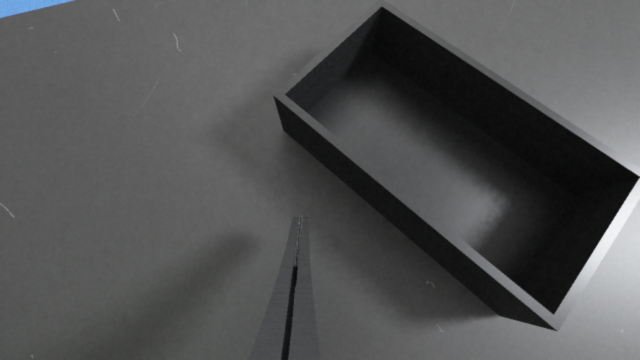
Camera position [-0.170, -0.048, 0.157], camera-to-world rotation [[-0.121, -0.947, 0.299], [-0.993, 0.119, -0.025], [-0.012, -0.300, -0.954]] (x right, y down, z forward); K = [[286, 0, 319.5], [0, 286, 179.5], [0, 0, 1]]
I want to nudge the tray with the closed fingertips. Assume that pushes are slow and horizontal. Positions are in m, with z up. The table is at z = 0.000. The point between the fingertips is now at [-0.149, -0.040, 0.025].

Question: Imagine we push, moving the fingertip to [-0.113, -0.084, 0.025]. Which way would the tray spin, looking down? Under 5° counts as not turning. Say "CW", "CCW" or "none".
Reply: CW

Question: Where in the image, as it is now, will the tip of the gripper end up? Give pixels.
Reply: [380, 141]

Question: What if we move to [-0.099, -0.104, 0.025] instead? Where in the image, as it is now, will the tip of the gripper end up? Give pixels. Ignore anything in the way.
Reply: [413, 113]

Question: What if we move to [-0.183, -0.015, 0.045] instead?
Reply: [237, 319]
